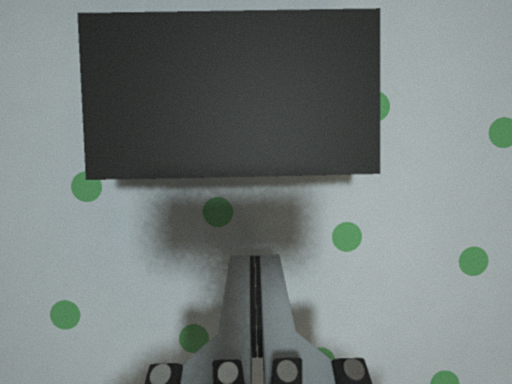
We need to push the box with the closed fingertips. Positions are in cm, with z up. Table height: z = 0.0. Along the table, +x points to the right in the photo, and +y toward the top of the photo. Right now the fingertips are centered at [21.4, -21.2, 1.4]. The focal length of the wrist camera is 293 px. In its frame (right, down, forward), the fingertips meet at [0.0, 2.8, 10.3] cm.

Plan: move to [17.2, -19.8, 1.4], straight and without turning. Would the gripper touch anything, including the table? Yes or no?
No

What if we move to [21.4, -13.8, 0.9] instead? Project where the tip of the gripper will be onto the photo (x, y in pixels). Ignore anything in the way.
[255, 62]

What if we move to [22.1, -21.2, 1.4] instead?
[274, 271]

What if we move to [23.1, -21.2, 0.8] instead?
[302, 265]

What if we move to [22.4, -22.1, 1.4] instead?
[283, 296]

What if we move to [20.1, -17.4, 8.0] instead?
[147, 141]
